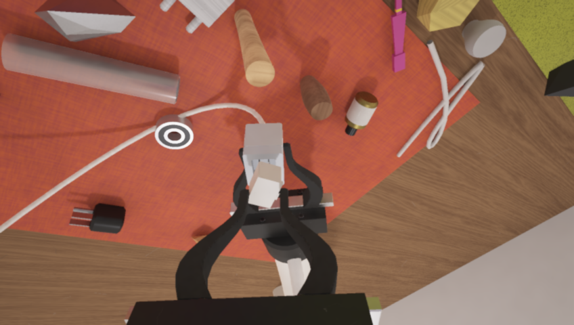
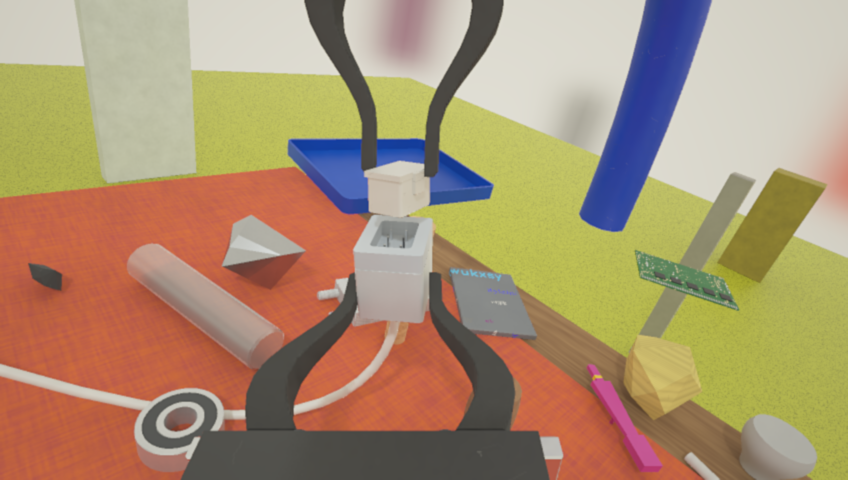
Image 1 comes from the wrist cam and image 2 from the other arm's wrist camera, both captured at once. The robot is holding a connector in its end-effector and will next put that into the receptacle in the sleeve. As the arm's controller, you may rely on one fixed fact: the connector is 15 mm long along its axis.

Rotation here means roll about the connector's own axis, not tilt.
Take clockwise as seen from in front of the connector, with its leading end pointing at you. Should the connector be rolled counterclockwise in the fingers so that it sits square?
no
